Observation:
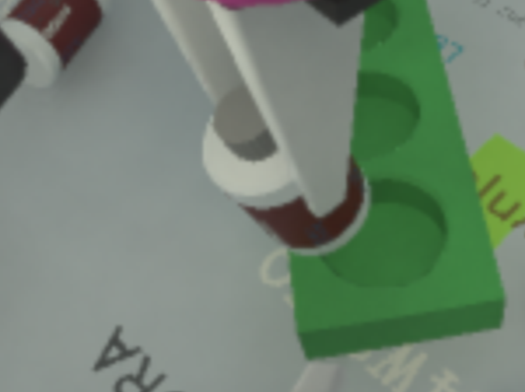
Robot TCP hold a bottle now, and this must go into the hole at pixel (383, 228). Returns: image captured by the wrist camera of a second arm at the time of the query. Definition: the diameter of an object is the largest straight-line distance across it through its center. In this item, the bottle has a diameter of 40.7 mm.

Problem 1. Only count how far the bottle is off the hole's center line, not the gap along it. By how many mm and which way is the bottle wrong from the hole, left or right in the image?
22.0 mm left

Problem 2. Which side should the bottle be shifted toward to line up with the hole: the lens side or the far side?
the lens side

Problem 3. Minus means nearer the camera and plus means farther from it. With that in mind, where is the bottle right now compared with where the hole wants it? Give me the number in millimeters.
+11.0 mm

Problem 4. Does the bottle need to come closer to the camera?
Yes.

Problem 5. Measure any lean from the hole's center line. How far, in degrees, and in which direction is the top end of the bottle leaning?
12.8° to the left

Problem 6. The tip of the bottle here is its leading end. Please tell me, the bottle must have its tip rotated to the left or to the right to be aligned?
To the left.

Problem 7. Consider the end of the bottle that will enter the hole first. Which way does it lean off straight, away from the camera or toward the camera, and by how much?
Away from the camera, 7.8°

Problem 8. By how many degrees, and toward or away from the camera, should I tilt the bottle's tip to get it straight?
7.8 degrees, toward the camera.

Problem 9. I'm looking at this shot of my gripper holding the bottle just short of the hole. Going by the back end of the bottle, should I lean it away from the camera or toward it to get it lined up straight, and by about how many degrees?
Away from the camera, 7.8°
